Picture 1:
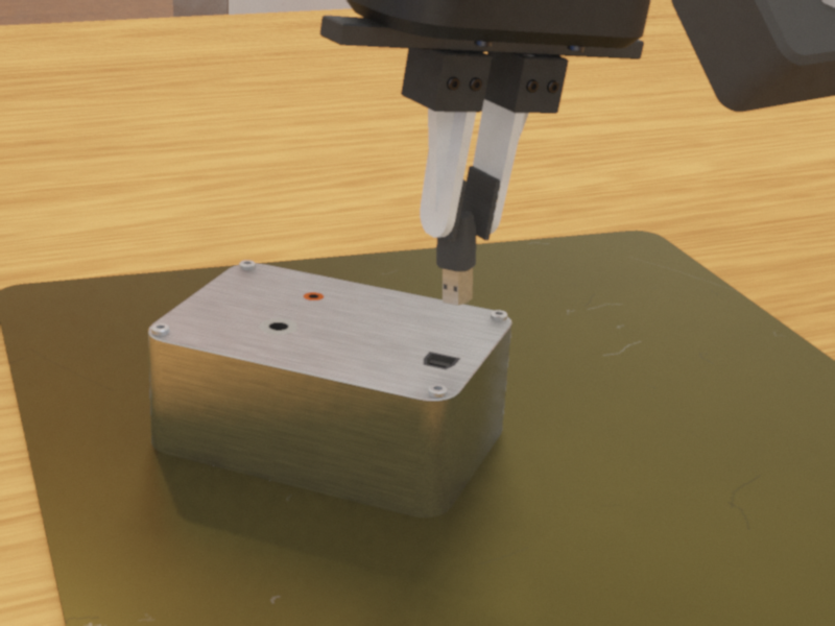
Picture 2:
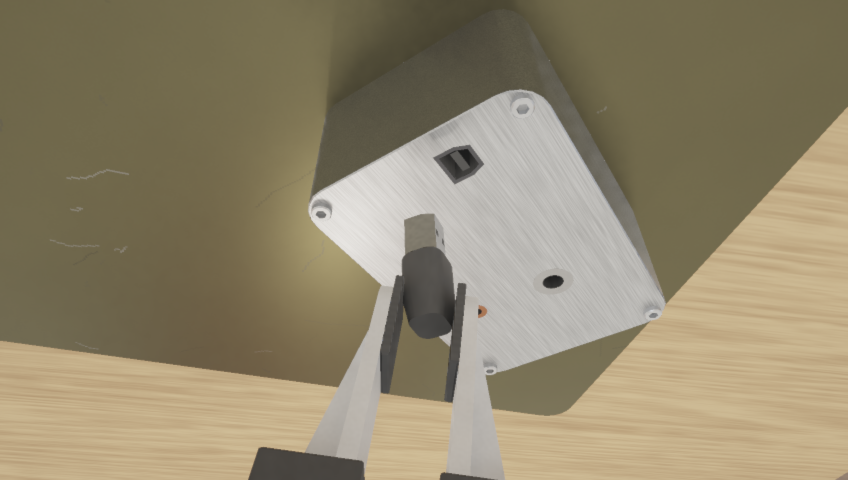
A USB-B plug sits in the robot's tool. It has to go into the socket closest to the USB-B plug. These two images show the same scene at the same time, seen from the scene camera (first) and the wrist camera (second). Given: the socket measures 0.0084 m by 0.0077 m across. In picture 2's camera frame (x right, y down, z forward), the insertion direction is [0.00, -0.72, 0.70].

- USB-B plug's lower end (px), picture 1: (455, 300)
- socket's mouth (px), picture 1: (439, 361)
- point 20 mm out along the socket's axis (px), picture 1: (443, 303)
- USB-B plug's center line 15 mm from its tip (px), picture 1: (456, 256)
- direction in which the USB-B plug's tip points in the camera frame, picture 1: [0.00, 0.92, 0.40]
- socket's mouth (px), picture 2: (460, 163)
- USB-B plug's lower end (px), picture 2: (424, 224)
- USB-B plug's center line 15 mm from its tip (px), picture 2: (427, 273)
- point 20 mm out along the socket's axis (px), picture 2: (464, 217)
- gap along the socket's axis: 17 mm
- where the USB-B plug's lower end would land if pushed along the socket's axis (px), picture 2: (424, 179)
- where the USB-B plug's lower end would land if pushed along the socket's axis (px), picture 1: (452, 348)
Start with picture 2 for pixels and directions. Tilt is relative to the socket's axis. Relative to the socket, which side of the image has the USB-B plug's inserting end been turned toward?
Left
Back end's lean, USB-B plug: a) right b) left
a
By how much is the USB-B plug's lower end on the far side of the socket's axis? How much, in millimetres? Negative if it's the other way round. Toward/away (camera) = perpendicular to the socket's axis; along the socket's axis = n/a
+5
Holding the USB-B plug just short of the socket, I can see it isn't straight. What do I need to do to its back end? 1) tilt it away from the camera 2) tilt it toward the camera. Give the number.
2
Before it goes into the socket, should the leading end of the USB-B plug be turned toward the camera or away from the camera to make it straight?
away
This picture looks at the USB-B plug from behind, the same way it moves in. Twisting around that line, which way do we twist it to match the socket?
Counterclockwise.
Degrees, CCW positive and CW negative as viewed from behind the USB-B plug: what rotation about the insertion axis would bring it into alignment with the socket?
9°
